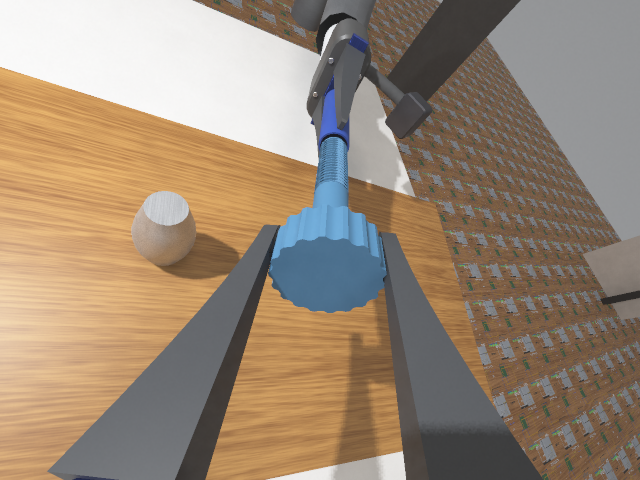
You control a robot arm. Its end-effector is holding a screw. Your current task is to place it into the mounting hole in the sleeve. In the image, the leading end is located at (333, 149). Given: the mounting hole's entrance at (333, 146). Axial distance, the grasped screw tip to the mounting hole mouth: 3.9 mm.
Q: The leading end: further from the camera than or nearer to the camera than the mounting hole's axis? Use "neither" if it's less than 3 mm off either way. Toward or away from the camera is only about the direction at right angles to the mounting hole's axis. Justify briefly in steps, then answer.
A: Leading end at (333, 149), mounting hole at (333, 146)
Gap along the axis ≈ 3.9 mm
Pushed straight in, it lands at (333, 146)
Its miss has a component of 0.0 px further from the camera
Scale that way ≈ 1.22 px/mm
Offset = 0.0 / 1.22 = 0.0 mm
=> neither

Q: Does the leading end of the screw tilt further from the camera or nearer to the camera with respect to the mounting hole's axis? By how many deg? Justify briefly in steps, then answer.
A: Leading end at (333, 149)
50 mm back along its center line: (331, 186)
If it were straight, that would be at (330, 194)
The difference has a component of 8.1 px nearer to the camera
At about 1.29 px/mm, that's 8.1 / 1.29 = 6.3 mm
Its tail end leans asin(6.3 / 50) = 7° that way, so its leading end points further from the camera
=> further, 7°

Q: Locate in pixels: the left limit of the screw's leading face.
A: (321, 148)

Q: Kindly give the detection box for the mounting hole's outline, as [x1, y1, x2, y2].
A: [320, 133, 347, 158]

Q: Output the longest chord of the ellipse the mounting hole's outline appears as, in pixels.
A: 28 px

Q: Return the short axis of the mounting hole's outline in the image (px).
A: 25 px

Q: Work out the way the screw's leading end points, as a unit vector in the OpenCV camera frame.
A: [0.06, -0.67, 0.74]

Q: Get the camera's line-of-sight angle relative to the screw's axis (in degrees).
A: 25°

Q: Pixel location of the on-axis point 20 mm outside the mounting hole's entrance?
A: (332, 162)
